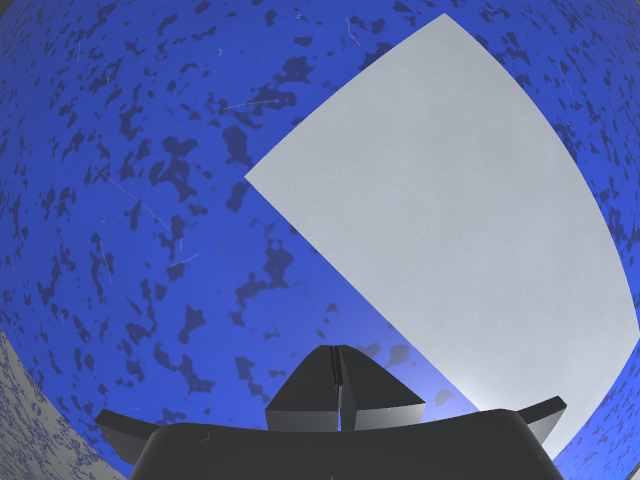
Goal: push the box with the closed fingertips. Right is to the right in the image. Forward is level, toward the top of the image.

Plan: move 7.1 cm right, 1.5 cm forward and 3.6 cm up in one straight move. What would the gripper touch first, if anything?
The box
